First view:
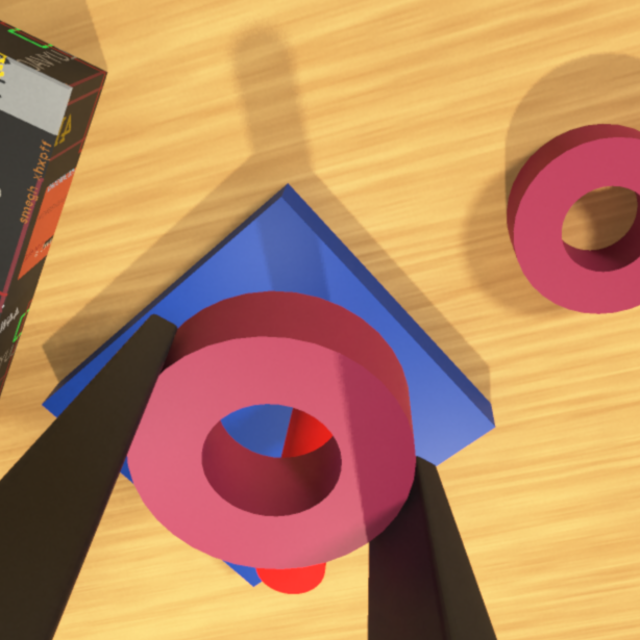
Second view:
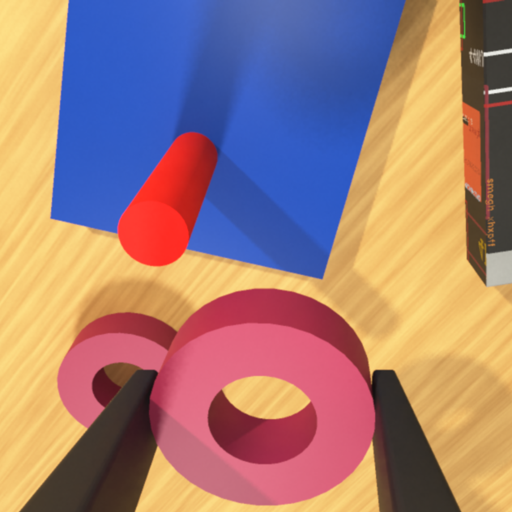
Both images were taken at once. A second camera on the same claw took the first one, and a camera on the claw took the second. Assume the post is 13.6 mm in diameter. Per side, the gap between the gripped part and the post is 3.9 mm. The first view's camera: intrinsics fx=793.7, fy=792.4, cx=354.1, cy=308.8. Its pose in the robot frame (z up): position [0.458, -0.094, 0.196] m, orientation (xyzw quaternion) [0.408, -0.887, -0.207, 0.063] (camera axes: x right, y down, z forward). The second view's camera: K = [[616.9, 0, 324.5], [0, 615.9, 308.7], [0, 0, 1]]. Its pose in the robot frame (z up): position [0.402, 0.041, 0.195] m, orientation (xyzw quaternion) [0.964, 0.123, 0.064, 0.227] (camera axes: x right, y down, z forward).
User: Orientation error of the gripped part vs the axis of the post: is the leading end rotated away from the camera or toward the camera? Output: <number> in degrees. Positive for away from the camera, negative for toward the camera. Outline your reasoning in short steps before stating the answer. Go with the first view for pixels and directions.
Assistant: If it were straight, the gripped part would be seen about 33° from end-on
It's seen about 34° from end-on
Its back end leans 34 - 33 = 1° away from the camera, so its leading end points toward the camera
Final answer: -1

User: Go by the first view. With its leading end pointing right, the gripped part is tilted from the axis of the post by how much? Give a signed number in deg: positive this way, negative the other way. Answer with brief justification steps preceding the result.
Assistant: Leading end at (280, 406)
10 mm back along its center line: (274, 442)
If it were straight, that would be at (271, 440)
The difference has a component of 4.0 px right
At about 6.33 px/mm, that's 4.0 / 6.33 = 0.6 mm
Its back end leans asin(0.6 / 10) = 3° that way, so its leading end points left
Final answer: -3

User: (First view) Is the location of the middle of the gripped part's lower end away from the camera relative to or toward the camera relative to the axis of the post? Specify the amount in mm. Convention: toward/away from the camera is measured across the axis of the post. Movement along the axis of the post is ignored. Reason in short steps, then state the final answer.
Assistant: The first view: leading end at (280, 406), post at (290, 567)
The second view: leading end at (268, 379), post at (153, 234)
Let g be the gap along the axis, d the offset away from the first view's camera, and s the offset to the right in the first view
s ≈ -8.0 mm
In the first view it looks -25.3 mm out along the axis: 0.69 g + 0.72 d + 0.03 s = -25.3
In the second view it looks 16.6 mm out along the axis: 0.39 g - 0.56 d + 0.73 s = 16.6
Solving: g = 3.2 mm, d = -37.9 mm
Final answer: 37.9 mm toward

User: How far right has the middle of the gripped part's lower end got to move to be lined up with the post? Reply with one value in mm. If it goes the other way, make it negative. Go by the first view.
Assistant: 8.0
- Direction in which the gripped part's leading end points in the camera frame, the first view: [0.00, -0.45, 0.89]
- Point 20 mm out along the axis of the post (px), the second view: (132, 275)
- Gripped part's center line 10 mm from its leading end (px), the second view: (264, 406)
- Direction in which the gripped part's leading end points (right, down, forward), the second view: [0.00, -0.45, 0.89]
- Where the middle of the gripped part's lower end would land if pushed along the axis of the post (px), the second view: (269, 370)
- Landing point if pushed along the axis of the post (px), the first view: (282, 396)

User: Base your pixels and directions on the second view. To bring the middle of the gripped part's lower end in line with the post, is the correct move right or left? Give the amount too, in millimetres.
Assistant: 28.8 mm left

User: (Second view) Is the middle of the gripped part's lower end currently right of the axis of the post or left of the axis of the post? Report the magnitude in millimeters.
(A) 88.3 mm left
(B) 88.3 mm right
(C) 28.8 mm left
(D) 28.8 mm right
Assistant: D
